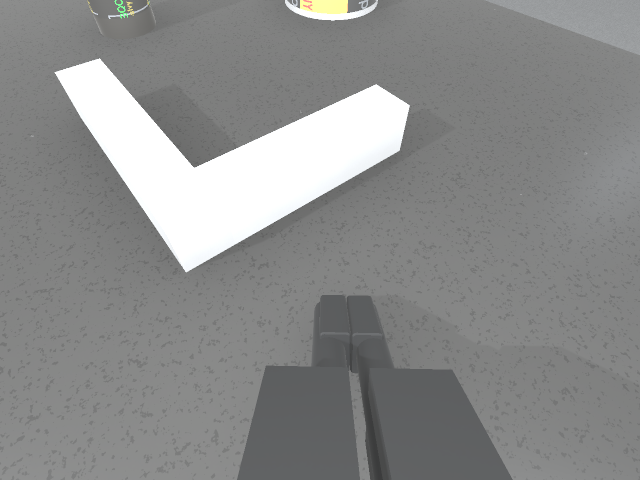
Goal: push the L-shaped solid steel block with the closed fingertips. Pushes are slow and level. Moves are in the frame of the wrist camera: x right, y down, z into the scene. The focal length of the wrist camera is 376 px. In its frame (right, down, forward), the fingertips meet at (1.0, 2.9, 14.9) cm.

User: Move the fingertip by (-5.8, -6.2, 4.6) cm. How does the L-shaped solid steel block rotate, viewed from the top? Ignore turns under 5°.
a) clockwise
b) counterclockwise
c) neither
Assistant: c

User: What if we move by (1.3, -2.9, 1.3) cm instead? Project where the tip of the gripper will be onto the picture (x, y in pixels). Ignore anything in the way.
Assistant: (374, 239)
